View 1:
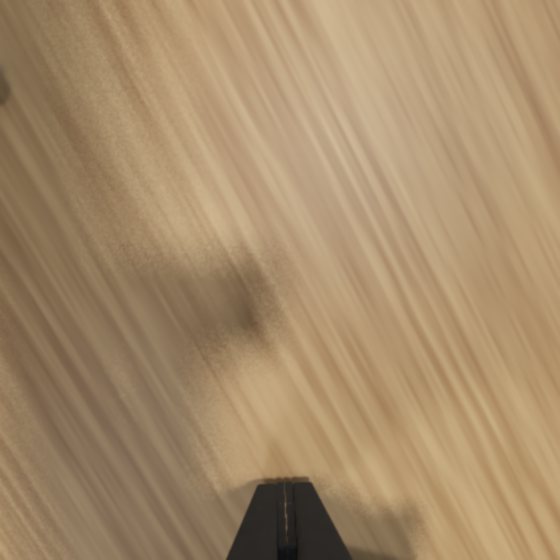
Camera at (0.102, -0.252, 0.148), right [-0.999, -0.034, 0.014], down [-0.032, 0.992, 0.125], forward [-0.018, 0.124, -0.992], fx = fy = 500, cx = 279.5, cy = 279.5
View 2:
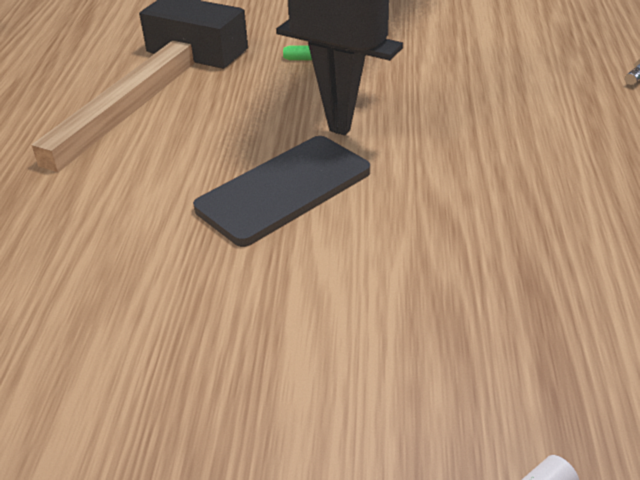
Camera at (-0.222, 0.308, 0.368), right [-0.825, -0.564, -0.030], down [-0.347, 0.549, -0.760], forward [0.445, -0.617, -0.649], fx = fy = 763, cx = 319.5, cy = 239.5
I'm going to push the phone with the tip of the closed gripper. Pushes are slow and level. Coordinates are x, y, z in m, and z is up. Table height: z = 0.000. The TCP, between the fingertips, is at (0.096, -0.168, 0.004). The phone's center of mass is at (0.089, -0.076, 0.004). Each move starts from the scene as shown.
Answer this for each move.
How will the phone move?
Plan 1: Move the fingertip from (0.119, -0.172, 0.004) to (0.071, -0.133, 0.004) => It slides, and turns clockwise by about 15° (seen from above).
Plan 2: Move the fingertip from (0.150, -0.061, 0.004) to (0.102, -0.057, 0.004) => It slides, and turns counterclockwise by about 20° (seen from above).
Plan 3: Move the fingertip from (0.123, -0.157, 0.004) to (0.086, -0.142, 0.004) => It slides, and turns clockwise by about 15° (seen from above).
